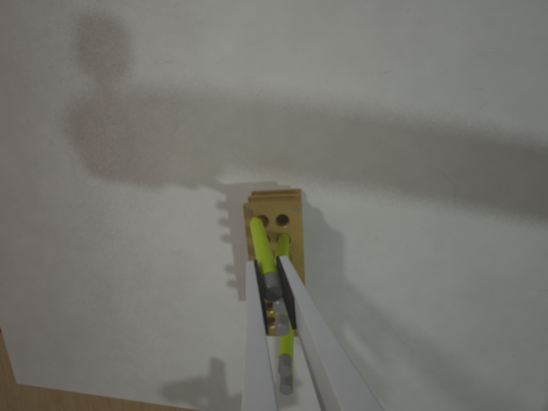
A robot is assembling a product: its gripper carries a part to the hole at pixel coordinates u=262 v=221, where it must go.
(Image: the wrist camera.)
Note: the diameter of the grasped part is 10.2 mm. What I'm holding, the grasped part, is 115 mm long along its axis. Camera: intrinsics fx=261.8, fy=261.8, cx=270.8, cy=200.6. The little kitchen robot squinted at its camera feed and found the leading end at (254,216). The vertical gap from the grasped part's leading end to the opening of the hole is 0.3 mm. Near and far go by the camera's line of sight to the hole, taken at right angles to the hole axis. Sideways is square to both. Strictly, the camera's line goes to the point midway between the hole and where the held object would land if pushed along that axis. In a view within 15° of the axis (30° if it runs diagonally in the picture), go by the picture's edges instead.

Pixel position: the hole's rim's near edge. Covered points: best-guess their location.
(264,216)
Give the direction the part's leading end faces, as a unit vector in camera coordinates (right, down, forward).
[-0.14, -0.26, 0.95]
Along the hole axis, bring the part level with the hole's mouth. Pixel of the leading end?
(254,216)
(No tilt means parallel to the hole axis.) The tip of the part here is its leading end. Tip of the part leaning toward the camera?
No
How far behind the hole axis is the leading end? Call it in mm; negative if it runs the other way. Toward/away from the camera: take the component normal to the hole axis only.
-1.8
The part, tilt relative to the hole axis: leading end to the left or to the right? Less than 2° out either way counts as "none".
Left
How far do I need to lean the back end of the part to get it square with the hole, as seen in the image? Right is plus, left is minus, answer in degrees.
-12°
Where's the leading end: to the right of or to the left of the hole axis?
Left
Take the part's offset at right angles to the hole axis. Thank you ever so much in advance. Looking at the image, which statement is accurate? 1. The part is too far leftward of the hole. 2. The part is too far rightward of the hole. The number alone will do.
1
